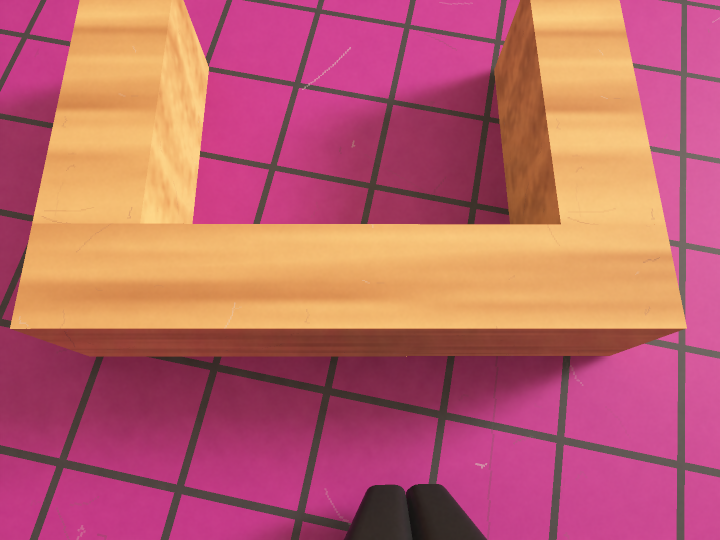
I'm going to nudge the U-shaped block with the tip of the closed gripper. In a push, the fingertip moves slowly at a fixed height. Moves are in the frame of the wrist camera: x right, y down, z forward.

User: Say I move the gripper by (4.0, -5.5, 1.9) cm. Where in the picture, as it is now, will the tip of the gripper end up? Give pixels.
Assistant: (572, 241)

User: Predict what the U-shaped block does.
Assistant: It slides, and turns counterclockwise by about 20° (seen from above).
